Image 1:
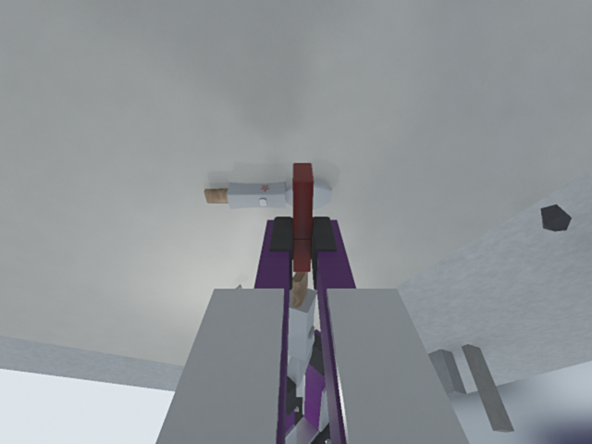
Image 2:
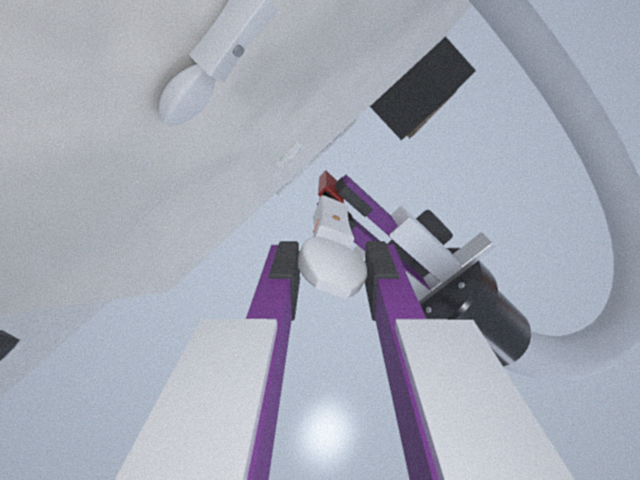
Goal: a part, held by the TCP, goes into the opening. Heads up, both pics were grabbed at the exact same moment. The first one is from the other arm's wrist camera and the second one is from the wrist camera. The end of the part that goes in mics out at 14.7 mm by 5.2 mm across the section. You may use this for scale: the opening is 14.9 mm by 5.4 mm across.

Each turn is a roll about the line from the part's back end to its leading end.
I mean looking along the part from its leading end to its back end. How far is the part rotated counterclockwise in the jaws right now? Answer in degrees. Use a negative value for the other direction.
21.9

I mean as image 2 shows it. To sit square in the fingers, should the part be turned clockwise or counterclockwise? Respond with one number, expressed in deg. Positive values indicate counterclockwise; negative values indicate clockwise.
21.9
